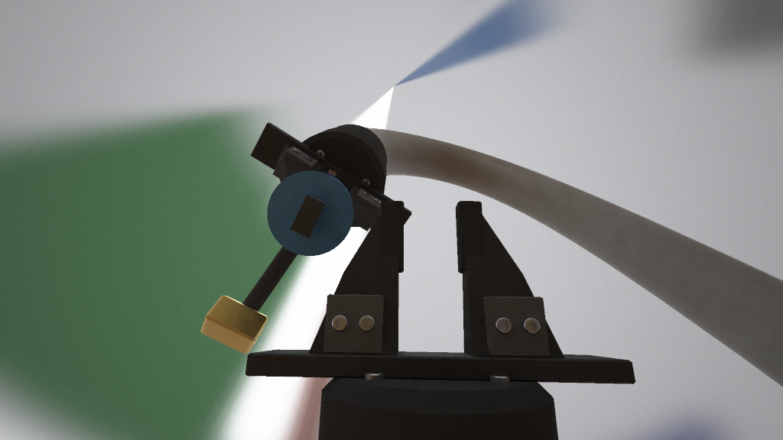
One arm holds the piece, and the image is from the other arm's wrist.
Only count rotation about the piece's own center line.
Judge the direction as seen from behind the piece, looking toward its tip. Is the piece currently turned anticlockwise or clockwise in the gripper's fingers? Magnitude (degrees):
Clockwise, 5 degrees
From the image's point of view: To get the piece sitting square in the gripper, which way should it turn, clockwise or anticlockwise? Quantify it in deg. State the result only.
Clockwise, 5 degrees
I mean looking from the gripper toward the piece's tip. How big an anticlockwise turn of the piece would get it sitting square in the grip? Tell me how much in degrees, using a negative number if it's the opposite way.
5
